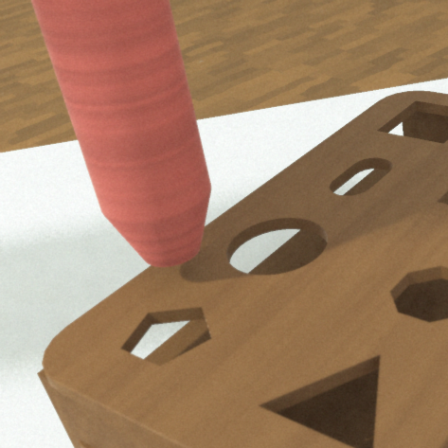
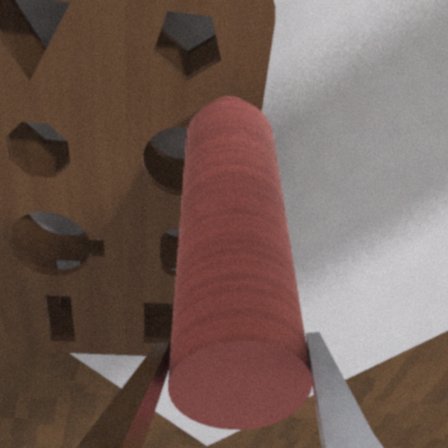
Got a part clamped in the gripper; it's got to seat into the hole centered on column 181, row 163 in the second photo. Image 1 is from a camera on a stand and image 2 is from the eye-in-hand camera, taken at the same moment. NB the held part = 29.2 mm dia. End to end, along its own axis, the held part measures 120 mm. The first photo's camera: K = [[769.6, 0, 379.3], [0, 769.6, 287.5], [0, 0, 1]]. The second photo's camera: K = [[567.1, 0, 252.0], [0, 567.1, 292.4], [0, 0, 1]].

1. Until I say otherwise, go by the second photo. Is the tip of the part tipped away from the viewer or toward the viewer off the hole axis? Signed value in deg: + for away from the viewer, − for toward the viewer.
-1.3

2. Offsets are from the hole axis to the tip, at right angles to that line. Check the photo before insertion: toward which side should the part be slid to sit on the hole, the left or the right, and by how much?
The left, 17.9 mm

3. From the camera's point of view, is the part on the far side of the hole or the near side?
The near side

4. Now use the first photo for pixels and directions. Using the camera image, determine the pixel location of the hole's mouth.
(277, 245)

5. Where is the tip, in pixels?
(171, 250)

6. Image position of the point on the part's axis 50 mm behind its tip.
(123, 78)

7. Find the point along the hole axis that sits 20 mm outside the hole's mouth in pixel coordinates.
(264, 186)

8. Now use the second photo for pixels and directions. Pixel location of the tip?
(229, 117)

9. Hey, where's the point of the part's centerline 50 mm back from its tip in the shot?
(232, 195)

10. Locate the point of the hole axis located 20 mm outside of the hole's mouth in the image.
(179, 190)

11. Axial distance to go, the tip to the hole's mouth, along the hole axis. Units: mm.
8.9 mm

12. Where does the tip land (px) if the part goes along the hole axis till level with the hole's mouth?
(228, 106)

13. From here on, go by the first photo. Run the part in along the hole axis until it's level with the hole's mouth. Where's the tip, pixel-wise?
(180, 276)

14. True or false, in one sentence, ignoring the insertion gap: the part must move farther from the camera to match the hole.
True, it must move farther from the camera.

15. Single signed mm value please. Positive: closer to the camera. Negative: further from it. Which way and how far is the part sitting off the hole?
3.9
